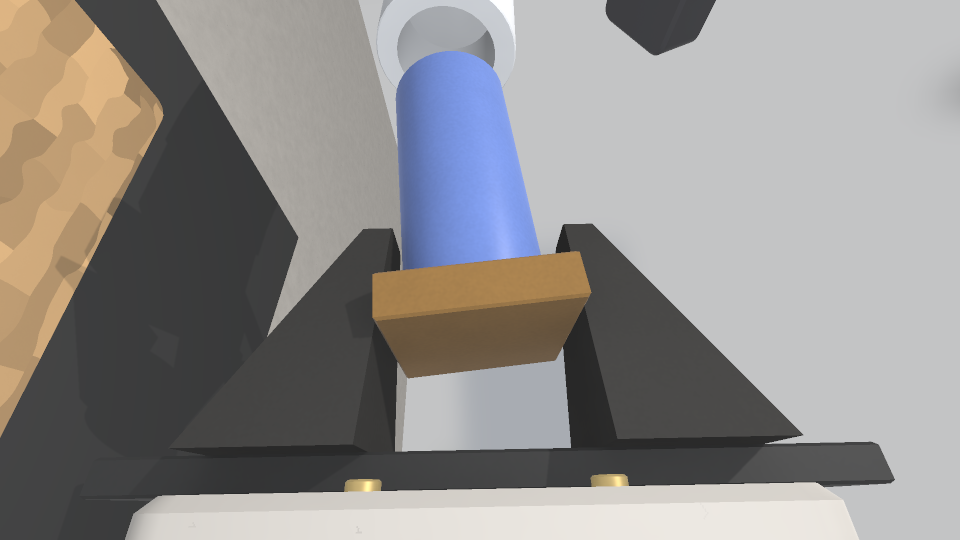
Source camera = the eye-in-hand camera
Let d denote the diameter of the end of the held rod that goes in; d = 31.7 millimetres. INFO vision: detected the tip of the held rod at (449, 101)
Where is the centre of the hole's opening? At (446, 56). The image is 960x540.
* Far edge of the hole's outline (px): (443, 97)

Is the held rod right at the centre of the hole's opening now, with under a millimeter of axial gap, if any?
No
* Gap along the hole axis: 23.6 mm
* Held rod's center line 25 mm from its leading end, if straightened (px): (445, 165)
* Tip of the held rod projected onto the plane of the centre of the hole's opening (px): (452, 51)

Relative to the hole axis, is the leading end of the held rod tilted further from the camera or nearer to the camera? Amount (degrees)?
2° further

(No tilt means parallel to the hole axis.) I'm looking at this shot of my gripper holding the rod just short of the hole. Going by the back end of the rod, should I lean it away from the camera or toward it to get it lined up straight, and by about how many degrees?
Away from the camera, 2°

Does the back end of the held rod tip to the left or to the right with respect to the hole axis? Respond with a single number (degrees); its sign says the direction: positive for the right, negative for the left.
8

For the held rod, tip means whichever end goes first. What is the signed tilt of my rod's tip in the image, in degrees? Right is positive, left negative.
-8°

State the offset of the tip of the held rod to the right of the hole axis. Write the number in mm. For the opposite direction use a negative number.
2.0

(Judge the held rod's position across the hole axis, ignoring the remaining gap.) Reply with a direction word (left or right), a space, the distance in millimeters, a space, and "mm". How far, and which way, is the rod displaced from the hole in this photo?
right 2.0 mm
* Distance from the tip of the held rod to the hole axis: 2.8 mm
